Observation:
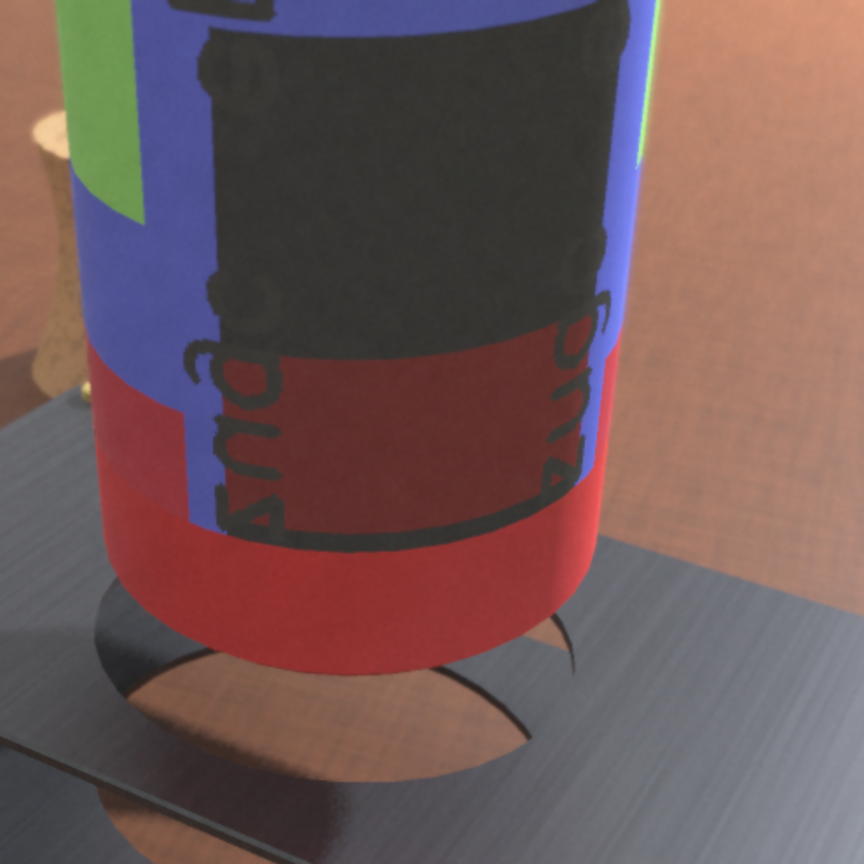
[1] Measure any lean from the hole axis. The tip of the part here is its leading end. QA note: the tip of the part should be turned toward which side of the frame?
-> Left
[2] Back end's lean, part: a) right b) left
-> b
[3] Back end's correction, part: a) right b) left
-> a
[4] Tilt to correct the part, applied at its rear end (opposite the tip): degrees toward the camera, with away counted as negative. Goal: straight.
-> -6.1°
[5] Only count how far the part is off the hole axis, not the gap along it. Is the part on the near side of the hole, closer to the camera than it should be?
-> Yes
